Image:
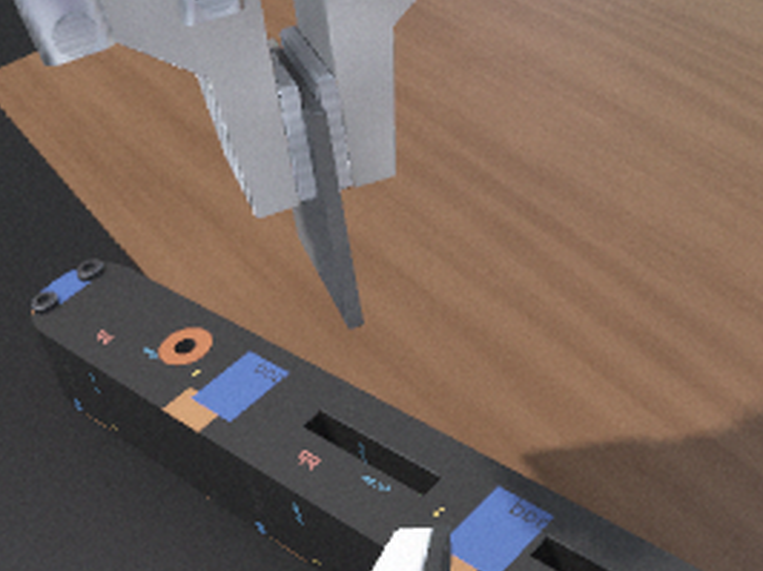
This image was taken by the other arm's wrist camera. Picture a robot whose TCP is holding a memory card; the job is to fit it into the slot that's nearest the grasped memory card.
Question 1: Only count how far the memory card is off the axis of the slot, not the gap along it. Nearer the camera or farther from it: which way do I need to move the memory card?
Nearer the camera.

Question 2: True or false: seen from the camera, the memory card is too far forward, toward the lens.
False

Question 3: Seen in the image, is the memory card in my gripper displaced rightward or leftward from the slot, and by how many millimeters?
Leftward, 0.7 mm

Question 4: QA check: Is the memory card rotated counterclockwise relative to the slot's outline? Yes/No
No
